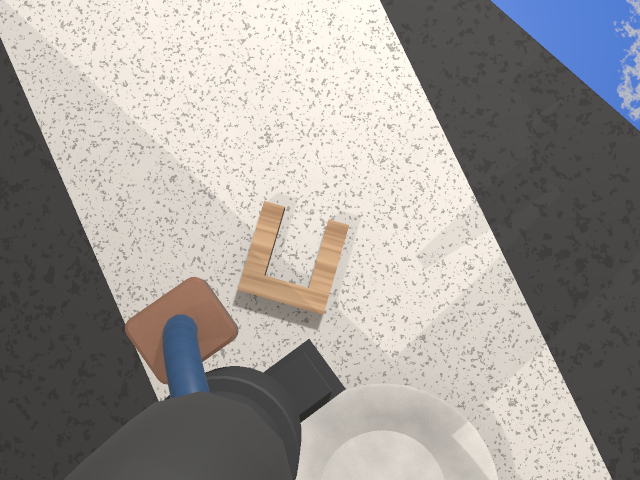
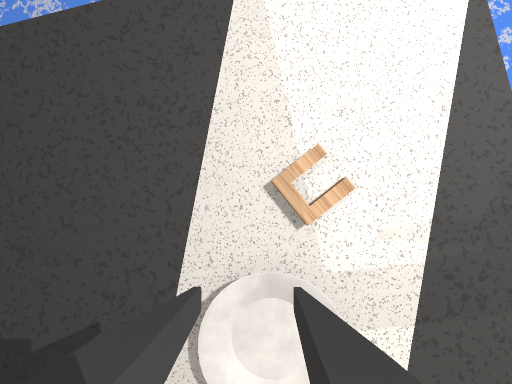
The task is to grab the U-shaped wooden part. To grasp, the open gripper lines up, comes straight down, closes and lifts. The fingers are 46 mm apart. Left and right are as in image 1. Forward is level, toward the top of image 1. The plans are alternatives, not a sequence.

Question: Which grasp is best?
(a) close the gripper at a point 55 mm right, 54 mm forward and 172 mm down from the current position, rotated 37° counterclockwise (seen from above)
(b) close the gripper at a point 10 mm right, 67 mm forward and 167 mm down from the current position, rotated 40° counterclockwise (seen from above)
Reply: (b)

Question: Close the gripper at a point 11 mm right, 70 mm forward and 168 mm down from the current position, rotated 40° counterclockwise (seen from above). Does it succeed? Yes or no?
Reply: Yes

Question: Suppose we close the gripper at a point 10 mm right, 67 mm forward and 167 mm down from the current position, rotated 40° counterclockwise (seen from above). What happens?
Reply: It's held firmly, and lifts cleanly.

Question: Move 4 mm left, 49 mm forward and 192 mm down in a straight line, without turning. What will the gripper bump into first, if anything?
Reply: The U-shaped wooden part

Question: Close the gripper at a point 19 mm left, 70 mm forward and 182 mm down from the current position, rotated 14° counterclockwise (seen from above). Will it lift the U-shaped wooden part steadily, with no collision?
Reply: No.

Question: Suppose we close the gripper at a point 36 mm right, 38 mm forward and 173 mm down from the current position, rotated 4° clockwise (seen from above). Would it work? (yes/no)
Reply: no

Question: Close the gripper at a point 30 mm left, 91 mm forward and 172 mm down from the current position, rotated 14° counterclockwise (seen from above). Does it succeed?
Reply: No

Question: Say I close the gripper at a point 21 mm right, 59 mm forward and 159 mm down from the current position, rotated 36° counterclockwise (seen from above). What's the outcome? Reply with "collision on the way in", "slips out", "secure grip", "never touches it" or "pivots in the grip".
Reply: never touches it

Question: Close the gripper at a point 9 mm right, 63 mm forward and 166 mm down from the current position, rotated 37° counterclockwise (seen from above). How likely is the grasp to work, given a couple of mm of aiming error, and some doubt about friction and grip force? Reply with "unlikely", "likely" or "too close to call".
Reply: likely
